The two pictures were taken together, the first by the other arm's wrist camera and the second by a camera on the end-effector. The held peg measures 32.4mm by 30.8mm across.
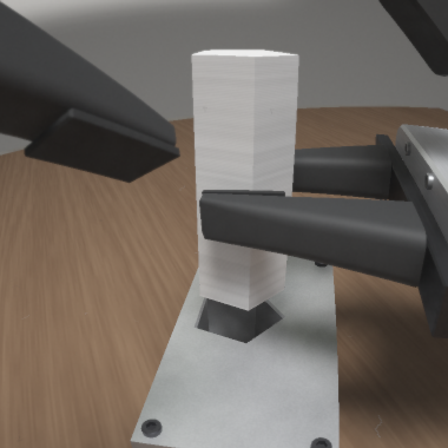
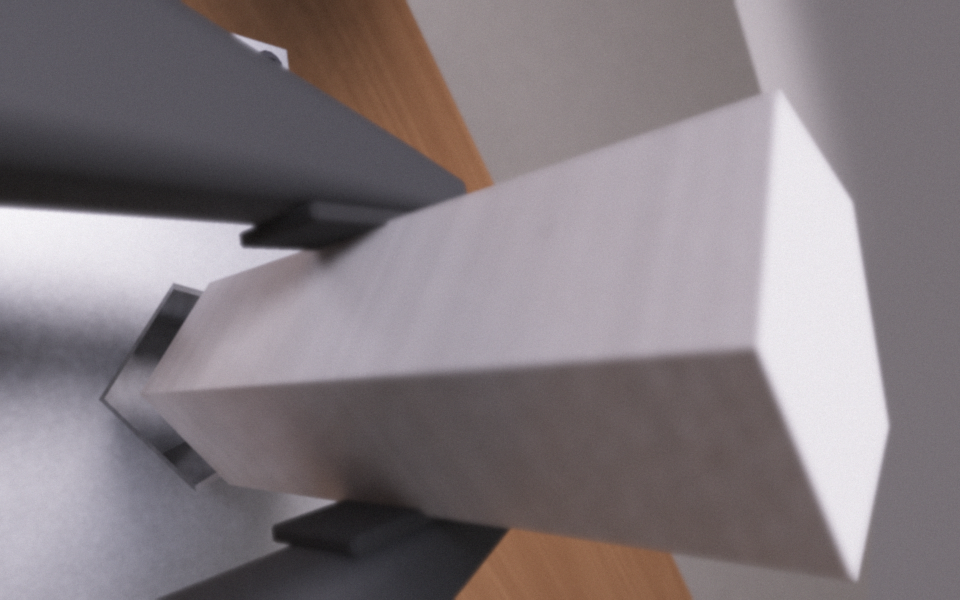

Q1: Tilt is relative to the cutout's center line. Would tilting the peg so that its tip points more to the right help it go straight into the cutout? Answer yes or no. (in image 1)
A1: yes

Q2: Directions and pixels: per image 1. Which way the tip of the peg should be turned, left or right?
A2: It should be turned to the right.

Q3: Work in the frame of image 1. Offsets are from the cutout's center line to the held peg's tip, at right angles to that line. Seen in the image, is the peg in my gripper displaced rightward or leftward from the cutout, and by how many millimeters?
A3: Rightward, 1 mm

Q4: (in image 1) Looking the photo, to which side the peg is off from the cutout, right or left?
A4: Right

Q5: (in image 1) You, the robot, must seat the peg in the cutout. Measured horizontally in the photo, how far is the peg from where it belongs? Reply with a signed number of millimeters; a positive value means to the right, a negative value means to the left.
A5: +1 mm
